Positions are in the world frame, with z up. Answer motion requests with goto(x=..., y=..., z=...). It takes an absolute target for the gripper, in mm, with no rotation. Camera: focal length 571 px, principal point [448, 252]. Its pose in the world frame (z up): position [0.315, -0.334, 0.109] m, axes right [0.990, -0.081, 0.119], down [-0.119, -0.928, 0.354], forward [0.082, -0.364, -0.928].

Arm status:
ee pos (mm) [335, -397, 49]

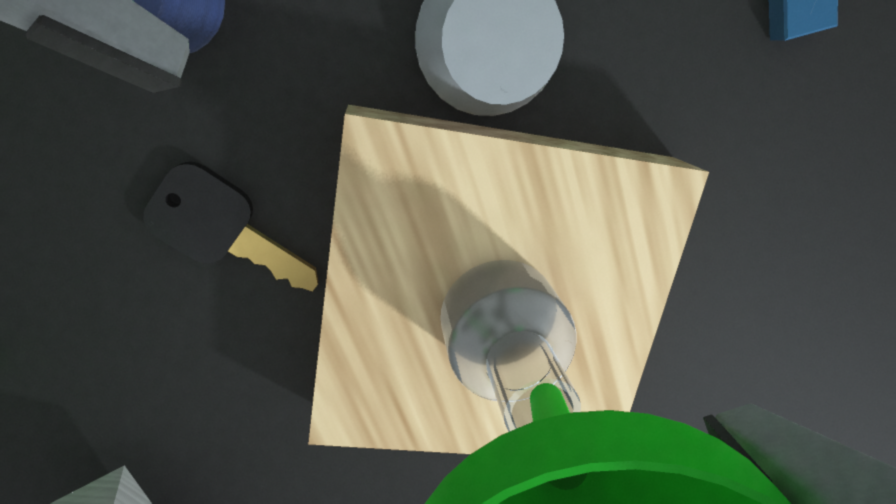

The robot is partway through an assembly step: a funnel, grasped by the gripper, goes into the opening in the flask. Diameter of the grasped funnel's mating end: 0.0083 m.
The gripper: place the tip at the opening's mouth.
goto(x=334, y=-401, z=48)
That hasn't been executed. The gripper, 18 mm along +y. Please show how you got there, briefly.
Now at [335, -397, 49]
Move by [0, 18, 0]
x: 335 + 0 = 335
y: -397 + 18 = -379
z: 49 + 0 = 49
Answer: goto(x=335, y=-379, z=49)
